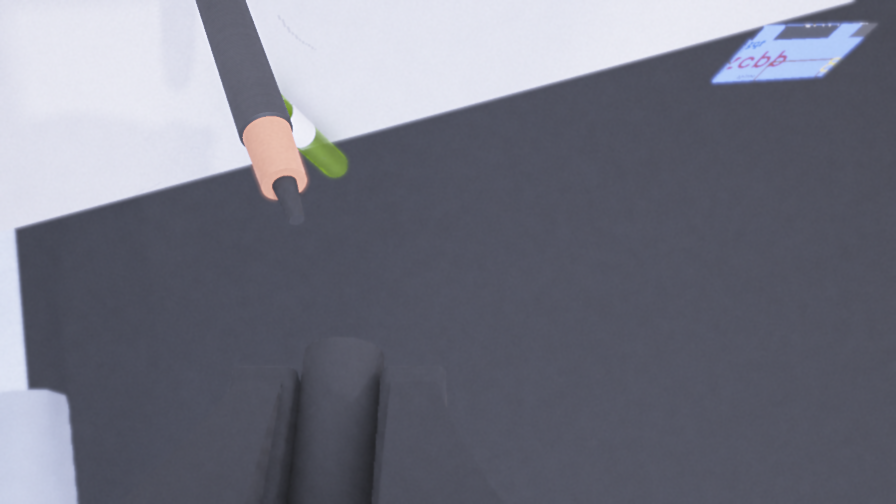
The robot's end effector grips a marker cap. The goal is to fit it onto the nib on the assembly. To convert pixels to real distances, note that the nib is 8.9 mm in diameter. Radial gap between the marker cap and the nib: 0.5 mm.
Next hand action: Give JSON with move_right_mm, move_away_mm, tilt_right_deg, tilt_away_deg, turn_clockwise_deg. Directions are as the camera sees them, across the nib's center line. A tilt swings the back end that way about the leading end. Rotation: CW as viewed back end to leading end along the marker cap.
{"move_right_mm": -0.1, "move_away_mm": -0.4, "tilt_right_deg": 21, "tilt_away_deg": 0, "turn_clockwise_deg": 0}
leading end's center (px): (344, 354)
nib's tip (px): (296, 220)
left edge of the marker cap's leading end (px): (304, 354)
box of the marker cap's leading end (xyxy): [304, 335, 384, 370]
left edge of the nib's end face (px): (289, 222)
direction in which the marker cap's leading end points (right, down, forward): [0.00, -0.83, 0.55]
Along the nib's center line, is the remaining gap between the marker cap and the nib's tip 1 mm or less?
no
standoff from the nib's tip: 26.8 mm
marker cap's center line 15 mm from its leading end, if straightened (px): (375, 443)
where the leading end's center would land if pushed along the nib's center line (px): (298, 221)
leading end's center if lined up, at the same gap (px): (343, 353)
